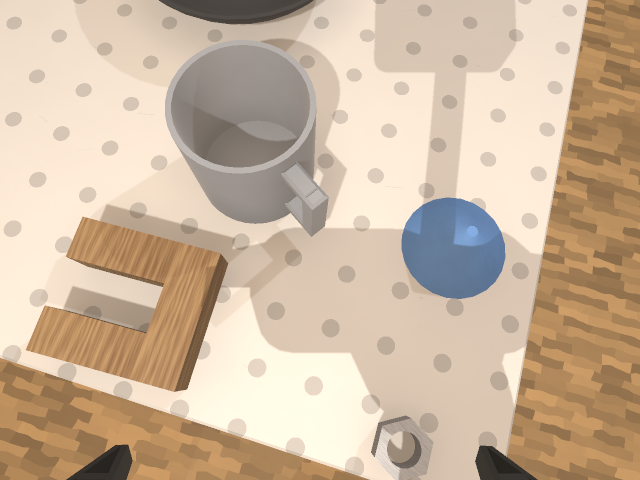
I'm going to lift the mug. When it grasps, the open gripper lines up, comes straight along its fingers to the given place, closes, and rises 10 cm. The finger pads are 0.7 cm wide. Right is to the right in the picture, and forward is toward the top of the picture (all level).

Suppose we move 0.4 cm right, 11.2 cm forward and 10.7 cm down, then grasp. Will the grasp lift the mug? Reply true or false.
false

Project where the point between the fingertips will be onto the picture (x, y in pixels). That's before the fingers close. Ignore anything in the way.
[314, 206]

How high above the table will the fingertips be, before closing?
6.7 cm

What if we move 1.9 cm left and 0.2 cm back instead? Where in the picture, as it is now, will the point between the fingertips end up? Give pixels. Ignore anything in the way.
[236, 461]

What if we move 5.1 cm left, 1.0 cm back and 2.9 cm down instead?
[153, 471]

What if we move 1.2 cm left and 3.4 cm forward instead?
[267, 332]

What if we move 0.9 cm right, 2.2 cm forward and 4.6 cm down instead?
[328, 371]

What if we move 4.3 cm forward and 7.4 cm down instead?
[306, 322]

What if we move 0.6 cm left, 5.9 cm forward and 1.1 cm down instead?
[290, 259]

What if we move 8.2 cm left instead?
[8, 454]
